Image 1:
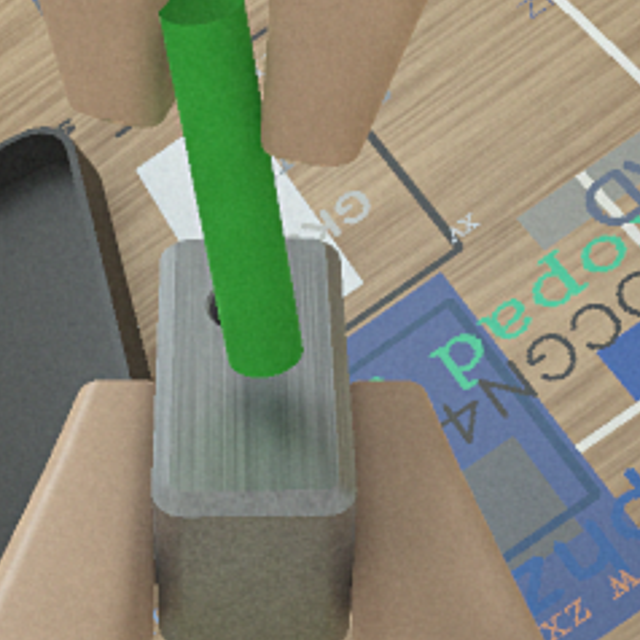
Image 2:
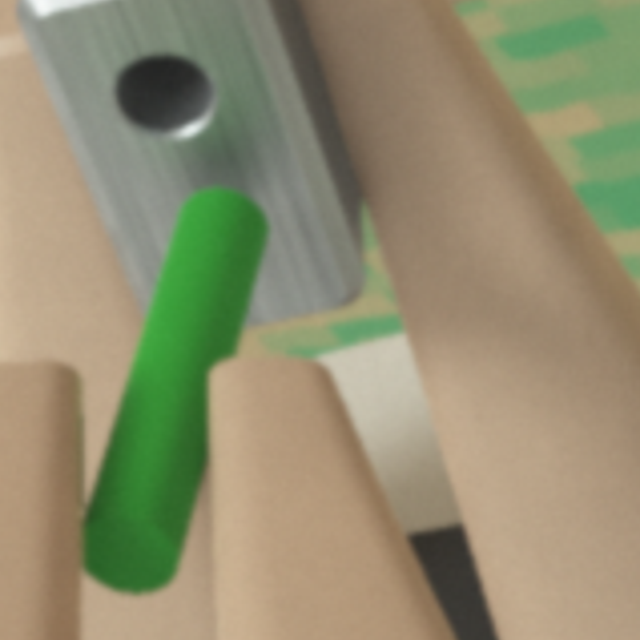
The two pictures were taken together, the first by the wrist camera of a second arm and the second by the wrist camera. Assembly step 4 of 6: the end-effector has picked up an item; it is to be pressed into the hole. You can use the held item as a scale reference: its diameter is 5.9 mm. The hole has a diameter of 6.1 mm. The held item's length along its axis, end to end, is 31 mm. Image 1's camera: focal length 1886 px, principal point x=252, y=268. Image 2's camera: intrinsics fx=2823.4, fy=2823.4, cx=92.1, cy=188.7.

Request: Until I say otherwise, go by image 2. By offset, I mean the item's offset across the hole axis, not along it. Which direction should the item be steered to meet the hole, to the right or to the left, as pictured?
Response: It should be steered to the left.
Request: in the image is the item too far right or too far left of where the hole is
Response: too far right
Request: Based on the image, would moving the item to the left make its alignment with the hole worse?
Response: No
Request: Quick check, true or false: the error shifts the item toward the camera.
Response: False
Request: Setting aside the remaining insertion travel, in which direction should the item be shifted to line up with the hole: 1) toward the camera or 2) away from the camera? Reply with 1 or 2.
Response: 1
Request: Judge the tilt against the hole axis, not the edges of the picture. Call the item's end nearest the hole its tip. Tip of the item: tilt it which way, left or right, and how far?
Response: 10° to the left
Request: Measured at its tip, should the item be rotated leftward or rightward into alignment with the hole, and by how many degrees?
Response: Leftward, 10°
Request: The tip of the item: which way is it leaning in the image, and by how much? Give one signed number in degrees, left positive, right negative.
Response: -10°
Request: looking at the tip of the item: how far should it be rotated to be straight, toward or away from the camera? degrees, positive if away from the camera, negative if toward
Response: -3°
